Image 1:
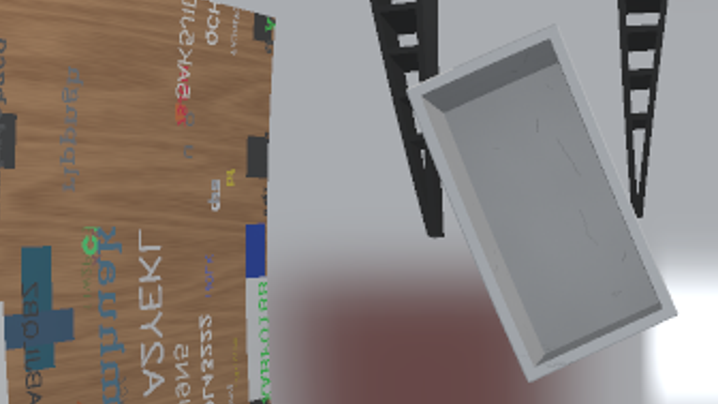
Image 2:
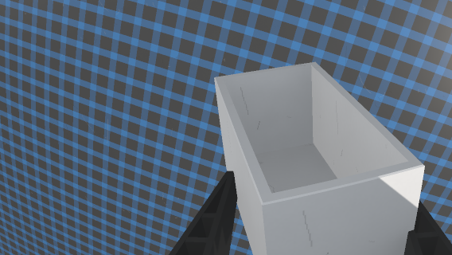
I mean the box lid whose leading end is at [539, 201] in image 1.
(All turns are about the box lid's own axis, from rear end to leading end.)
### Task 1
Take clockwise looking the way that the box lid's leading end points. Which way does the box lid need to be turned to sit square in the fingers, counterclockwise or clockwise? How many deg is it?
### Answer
Counterclockwise, 19°

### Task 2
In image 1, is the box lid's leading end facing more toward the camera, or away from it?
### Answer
Toward

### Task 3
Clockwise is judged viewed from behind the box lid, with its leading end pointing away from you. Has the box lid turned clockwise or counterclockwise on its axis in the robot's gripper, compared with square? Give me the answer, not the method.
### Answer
Clockwise

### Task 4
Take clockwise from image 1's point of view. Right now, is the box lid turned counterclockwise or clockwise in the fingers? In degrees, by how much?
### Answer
Counterclockwise, 19°

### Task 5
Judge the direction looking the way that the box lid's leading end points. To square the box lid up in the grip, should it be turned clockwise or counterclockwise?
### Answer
Counterclockwise
